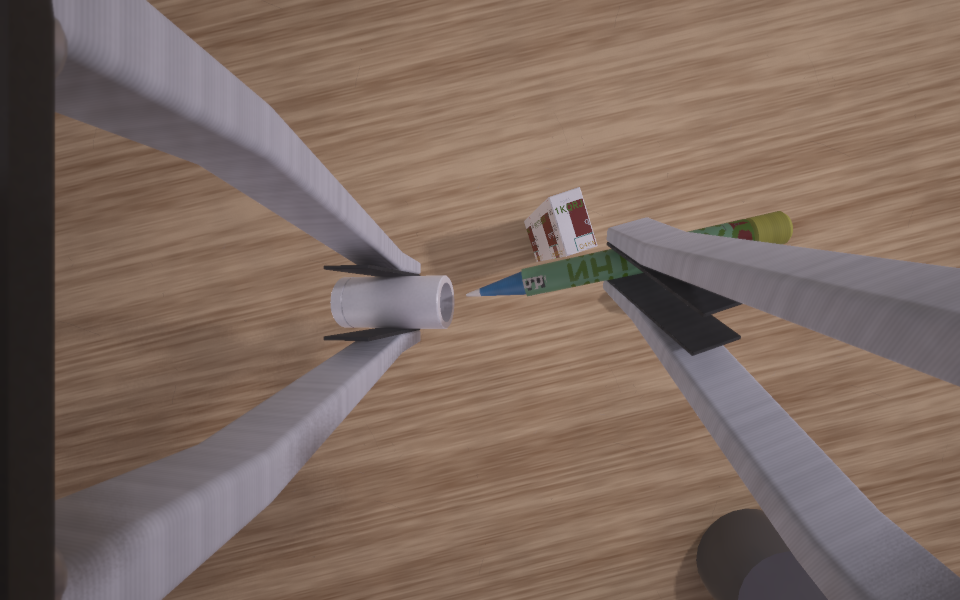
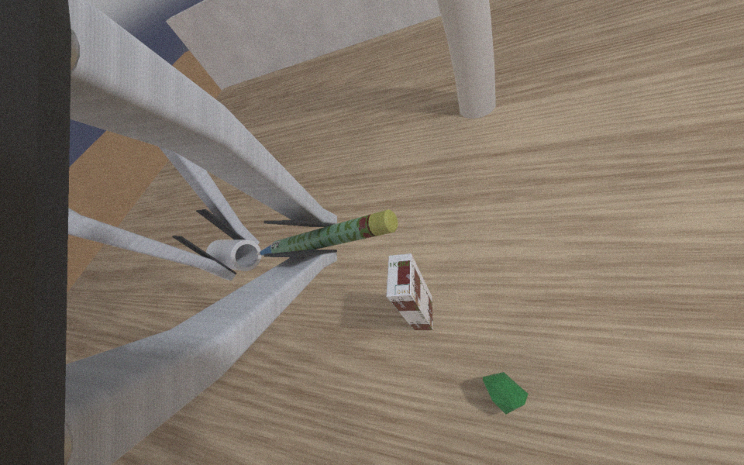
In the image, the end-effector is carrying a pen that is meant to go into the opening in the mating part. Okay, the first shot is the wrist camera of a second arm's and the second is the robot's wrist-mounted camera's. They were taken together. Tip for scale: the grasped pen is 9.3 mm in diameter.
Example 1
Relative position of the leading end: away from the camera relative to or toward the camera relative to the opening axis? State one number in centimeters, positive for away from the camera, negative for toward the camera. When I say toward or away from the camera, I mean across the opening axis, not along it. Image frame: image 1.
0.16

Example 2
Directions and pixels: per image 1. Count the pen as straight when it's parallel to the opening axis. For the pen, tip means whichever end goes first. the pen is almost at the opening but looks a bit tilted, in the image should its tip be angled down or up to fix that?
its tip should be angled up.

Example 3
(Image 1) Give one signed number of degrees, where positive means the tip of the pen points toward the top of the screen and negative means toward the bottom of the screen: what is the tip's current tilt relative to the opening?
-11

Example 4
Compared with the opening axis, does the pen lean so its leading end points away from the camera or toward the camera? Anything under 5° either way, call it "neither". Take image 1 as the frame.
neither
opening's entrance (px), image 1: (446, 302)
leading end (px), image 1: (466, 295)
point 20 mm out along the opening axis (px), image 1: (504, 302)
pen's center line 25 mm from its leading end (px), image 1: (538, 279)
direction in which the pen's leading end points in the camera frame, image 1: [-0.95, 0.20, 0.26]
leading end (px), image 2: (256, 254)
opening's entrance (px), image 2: (247, 255)
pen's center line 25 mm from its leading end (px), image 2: (283, 247)
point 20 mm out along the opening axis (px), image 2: (263, 257)
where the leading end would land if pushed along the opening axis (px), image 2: (251, 253)
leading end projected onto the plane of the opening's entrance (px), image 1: (448, 295)
